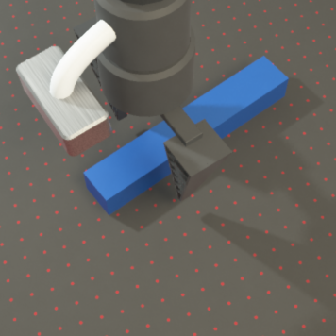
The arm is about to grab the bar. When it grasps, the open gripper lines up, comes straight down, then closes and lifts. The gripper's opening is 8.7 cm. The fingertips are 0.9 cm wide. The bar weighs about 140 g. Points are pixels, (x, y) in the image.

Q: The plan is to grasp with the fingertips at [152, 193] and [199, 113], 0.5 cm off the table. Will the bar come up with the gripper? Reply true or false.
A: false
